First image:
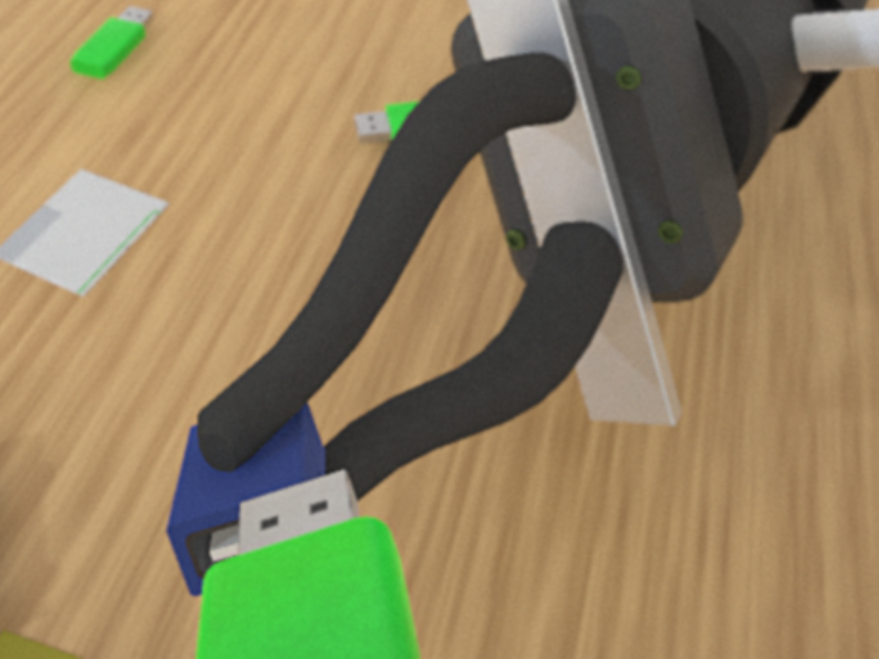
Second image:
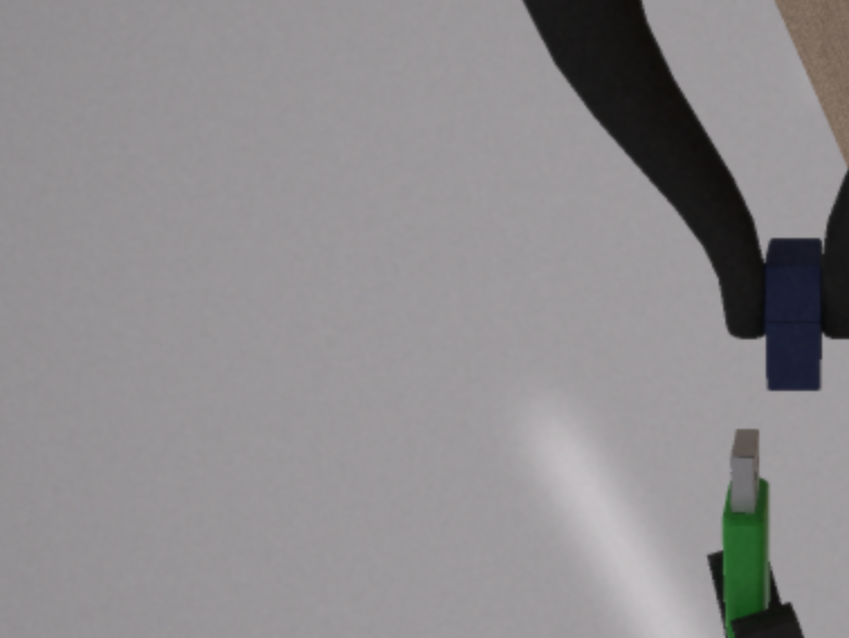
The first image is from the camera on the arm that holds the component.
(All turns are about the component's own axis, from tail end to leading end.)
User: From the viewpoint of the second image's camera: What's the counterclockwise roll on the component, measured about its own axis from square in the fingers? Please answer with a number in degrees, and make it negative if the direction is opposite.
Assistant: -18
